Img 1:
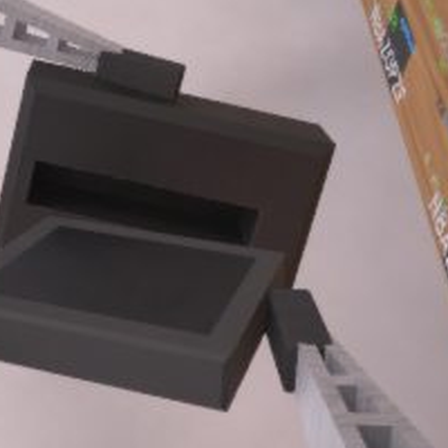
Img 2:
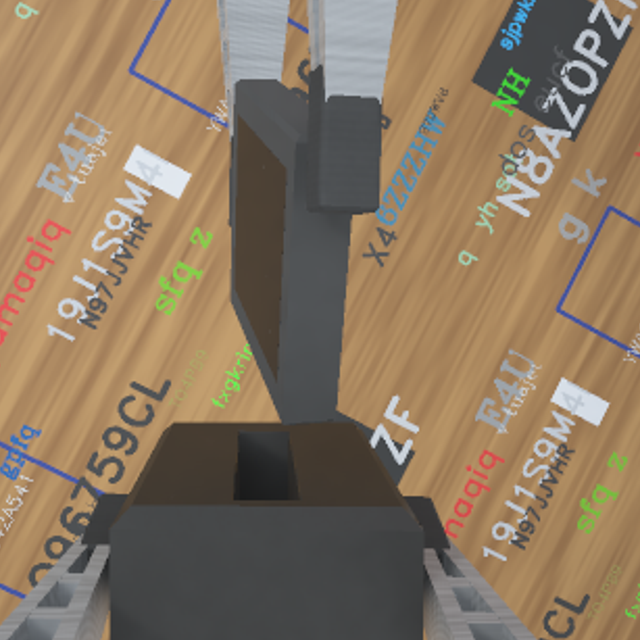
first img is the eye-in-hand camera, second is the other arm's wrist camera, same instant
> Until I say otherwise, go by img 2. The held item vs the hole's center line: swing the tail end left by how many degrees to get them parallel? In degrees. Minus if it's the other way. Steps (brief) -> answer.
Leading end at [275, 356]
30 mm back along its center line: [283, 177]
If it were straight, that would be at [276, 171]
The difference has a component of 6.0 px right
At about 6.44 px/mm, that's 6.0 / 6.44 = 0.9 mm
Its tail end leans asin(0.9 / 30) = 2° that way, so its leading end points left
So: +2
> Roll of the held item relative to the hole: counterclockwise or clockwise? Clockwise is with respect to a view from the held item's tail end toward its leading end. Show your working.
Across its leading end, its midline runs from [256, 357] to [294, 355]
Matched to the hole, that would run from [256, 355] to [294, 356]
So it's rolled about 12° counterclockwise
So: counterclockwise
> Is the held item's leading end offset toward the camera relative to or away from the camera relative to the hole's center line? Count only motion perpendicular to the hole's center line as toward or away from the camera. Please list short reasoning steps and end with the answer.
Img 2: leading end at [275, 356], hole at [265, 459]
Img 1: leading end at [162, 253], hole at [143, 207]
Let g be the gap along the axis, d the offset away from img 2's camera, and s the offset to the right in img 2
s ≈ 1.6 mm
In img 2 it looks 16.6 mm out along the axis: 0.97 g + 0.24 d = 16.6
In img 1 it looks 2.6 mm across the axis (right is positive): 0.94 d - 0.33 s = 2.6
Solving: g = 16.3 mm, d = 3.3 mm
So: away
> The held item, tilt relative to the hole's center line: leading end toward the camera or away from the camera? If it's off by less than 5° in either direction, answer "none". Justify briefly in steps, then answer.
If it were straight, the held item would be seen about 83° from end-on
It's seen about 63° from end-on
Its tail end leans 83 - 63 = 20° toward the camera, so its leading end points away from the camera
So: away
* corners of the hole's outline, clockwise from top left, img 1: [36, 160], [260, 211], [248, 253], [26, 204]
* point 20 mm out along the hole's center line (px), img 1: [147, 249]
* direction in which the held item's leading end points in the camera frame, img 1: [0.35, -0.16, 0.92]
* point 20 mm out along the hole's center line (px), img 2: [266, 335]
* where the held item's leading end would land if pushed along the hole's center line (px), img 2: [275, 455]
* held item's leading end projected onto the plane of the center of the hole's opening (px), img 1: [157, 219]
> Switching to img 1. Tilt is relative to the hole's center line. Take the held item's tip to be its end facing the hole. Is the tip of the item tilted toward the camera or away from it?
away
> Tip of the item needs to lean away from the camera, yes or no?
No
